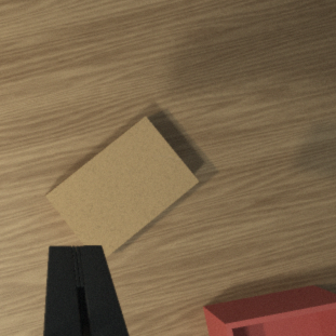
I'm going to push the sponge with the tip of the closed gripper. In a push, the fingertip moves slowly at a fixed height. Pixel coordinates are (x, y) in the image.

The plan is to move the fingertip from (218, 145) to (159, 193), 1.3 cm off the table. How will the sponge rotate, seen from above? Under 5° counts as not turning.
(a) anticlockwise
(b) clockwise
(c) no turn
b
